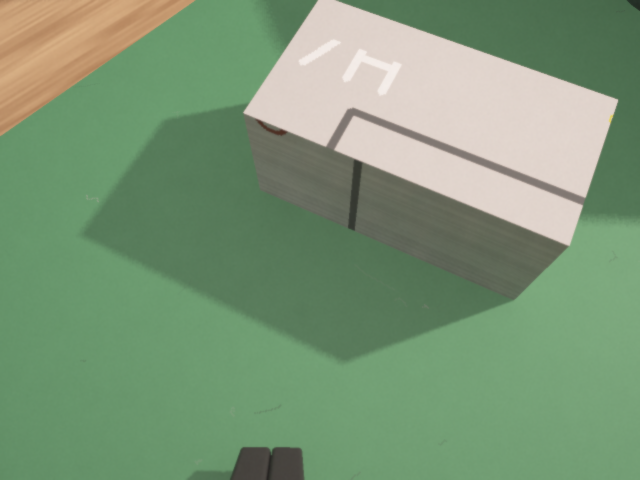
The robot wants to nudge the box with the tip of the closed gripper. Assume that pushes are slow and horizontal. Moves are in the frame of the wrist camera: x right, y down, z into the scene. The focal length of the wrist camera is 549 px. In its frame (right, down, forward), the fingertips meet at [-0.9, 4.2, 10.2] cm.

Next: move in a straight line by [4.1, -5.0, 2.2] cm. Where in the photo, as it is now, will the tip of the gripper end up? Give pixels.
[461, 205]

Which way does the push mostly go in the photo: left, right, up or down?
up

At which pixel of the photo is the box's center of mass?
[418, 150]

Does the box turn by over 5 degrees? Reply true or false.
true
